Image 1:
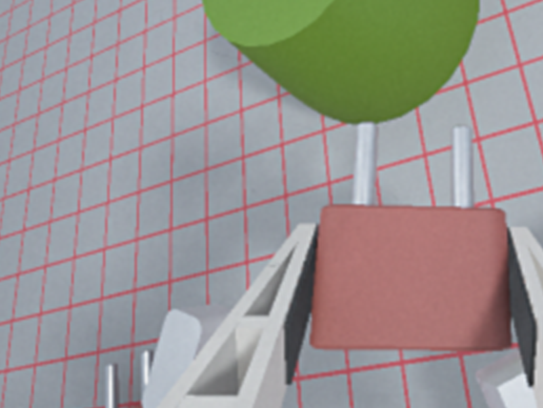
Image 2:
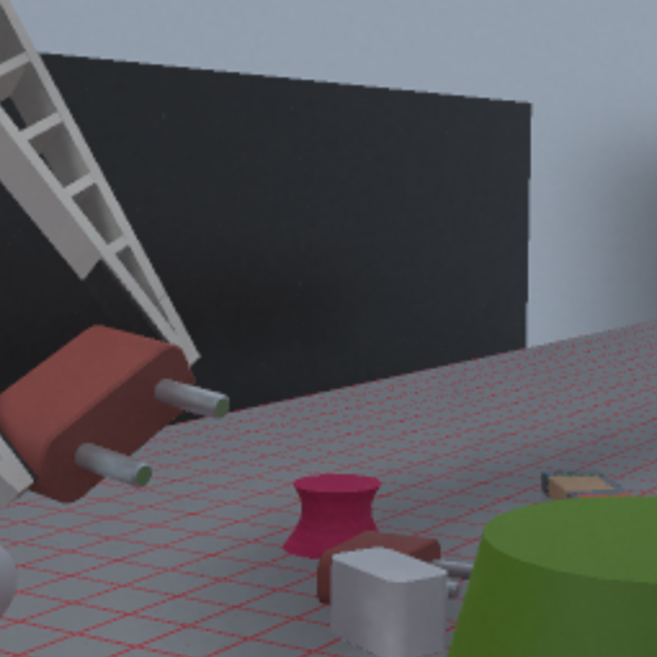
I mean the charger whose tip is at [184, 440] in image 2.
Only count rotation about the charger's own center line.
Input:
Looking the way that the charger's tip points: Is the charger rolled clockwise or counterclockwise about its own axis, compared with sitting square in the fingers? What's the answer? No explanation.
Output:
Clockwise
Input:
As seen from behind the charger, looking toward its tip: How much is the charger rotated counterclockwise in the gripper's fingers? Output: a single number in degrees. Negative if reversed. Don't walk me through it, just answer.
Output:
-3
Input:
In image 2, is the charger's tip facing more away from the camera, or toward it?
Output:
Toward
